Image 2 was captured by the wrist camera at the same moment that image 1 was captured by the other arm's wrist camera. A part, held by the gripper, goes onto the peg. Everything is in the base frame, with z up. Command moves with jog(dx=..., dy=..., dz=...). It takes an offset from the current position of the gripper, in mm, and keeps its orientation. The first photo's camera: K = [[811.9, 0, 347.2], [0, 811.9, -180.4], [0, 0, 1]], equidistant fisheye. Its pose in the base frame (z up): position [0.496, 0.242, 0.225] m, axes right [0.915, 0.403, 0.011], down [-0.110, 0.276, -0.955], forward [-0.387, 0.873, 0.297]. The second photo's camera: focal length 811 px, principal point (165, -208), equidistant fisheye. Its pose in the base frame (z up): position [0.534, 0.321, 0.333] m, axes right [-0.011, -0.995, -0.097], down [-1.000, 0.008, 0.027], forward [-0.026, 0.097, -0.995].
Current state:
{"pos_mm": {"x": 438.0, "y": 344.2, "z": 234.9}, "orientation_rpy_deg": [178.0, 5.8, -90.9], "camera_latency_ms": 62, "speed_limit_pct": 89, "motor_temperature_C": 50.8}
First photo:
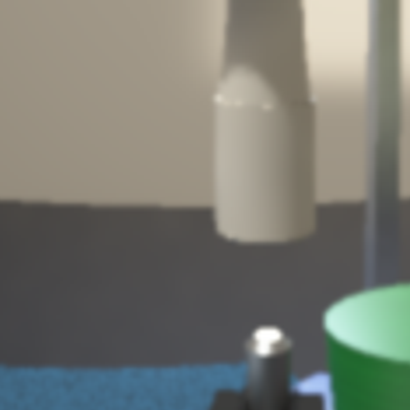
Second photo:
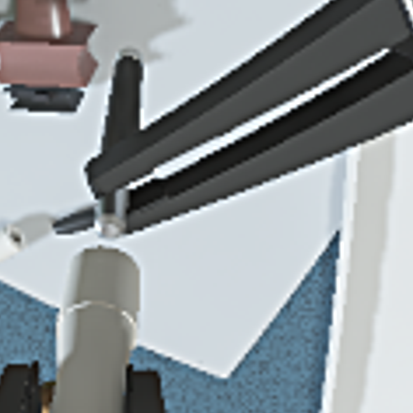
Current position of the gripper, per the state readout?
{"x": 438.0, "y": 344.2, "z": 234.9}
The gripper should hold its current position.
jog(dx=0.0, dy=0.0, dz=0.0)
